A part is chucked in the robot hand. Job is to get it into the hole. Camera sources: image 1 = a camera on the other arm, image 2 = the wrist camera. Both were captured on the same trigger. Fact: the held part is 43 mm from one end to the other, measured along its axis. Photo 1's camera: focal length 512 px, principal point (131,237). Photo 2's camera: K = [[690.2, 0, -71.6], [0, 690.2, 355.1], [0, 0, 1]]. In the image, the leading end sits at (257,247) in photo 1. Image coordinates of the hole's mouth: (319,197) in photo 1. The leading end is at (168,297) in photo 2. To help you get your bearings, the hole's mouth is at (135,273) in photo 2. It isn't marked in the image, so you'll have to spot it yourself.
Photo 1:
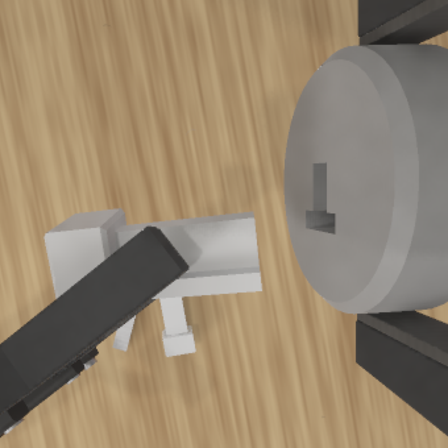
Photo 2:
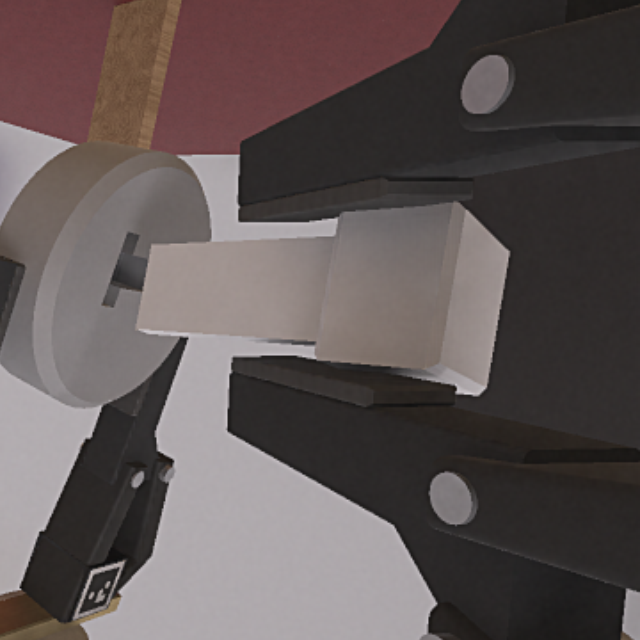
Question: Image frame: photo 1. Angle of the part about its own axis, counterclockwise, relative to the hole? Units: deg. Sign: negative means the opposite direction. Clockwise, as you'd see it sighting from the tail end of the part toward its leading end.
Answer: -7
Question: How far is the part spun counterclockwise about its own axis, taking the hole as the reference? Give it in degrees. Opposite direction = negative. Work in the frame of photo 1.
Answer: -7
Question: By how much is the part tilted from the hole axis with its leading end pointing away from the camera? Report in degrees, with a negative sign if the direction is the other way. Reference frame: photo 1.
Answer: -17
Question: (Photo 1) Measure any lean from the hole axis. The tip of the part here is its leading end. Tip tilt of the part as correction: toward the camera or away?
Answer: As correction, the tip should be tilted 17° away from the camera.
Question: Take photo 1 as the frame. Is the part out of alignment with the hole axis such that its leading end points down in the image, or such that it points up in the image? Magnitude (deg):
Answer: 3 deg up
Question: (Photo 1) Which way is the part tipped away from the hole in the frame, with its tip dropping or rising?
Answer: rising
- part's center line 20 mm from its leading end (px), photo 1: (162,256)
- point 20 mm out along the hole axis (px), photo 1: (226,201)
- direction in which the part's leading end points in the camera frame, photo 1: [0.97, -0.10, -0.23]
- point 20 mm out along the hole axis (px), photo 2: (230,306)
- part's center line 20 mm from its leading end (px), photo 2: (287,299)
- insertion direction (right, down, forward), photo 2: [-0.61, -0.37, 0.71]
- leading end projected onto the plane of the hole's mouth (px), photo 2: (103,273)
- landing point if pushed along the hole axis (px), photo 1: (322,244)
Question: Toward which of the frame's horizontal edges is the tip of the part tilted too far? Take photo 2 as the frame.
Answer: Toward the bottom edge
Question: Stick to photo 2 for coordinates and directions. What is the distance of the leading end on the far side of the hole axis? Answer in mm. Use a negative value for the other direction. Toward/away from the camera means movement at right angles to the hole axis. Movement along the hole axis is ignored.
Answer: -10
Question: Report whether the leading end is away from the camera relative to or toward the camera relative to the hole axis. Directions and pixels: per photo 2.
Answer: toward
